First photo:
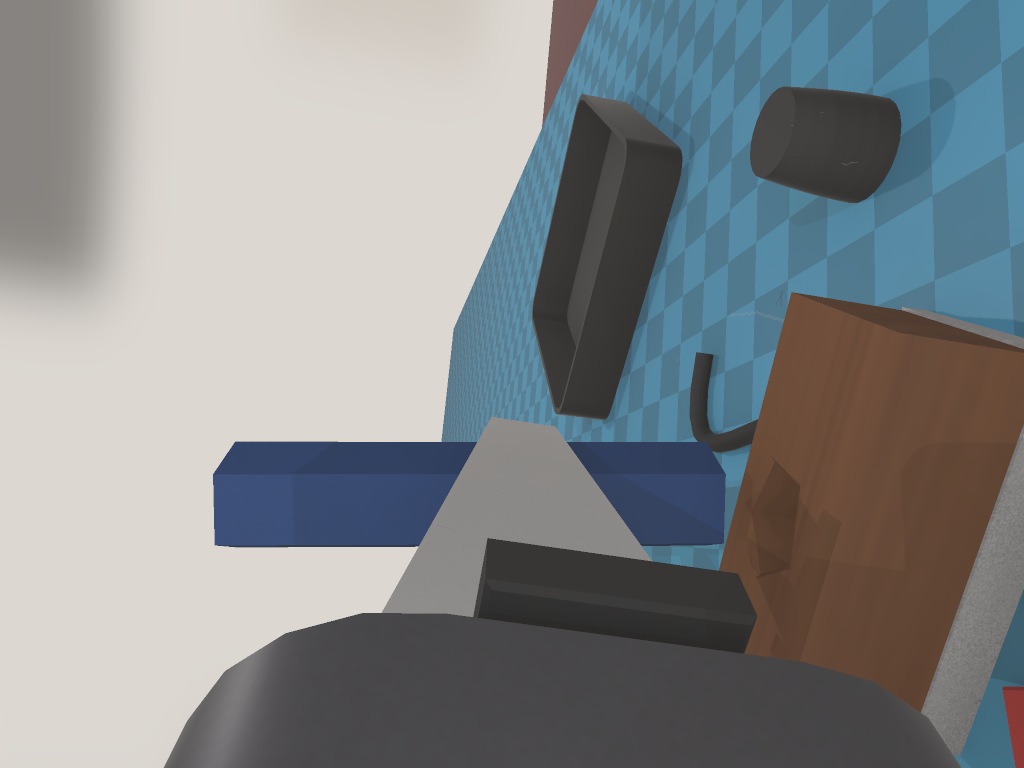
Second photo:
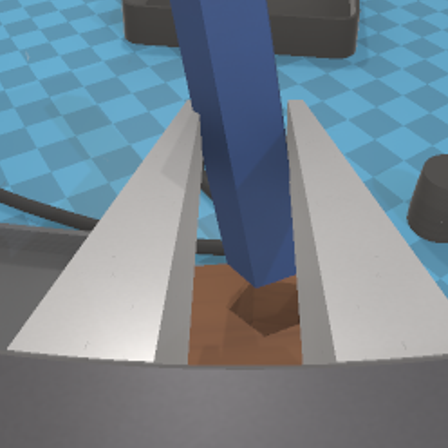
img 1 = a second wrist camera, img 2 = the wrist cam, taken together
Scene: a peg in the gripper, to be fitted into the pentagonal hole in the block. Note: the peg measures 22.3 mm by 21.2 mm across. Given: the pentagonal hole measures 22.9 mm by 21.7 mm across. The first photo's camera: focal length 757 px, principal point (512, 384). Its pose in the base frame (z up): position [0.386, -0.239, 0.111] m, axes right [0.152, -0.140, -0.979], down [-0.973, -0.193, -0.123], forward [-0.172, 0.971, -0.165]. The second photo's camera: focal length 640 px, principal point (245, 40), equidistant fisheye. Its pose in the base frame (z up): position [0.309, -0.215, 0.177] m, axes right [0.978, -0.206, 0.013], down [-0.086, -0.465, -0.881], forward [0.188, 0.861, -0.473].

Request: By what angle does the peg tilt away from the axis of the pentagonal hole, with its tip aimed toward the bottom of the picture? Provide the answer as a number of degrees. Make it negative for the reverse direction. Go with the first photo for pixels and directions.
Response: -8
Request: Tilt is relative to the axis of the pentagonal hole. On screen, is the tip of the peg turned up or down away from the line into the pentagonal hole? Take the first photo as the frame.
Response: up
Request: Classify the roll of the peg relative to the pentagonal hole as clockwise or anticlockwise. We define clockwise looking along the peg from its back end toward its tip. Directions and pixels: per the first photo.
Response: clockwise
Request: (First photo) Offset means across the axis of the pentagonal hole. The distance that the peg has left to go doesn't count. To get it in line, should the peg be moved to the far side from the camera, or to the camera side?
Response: To the camera side, 7.2 mm.
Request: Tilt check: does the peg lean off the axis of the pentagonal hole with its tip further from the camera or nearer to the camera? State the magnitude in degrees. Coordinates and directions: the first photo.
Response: nearer, 3°
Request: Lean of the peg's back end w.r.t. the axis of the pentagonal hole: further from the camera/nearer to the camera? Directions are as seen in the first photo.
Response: further
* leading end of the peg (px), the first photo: (710, 498)
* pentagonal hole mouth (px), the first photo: (770, 519)
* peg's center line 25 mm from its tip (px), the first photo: (590, 498)
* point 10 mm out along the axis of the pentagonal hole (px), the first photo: (722, 512)
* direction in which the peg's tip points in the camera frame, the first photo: [1.00, 0.00, 0.04]
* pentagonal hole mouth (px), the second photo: (272, 302)
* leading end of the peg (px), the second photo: (268, 258)
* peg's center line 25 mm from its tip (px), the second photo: (255, 189)
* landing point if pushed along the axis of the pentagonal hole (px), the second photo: (267, 284)
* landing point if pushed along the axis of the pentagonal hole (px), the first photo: (757, 504)
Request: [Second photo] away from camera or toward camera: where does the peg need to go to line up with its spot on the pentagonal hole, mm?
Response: toward camera, 7.4 mm
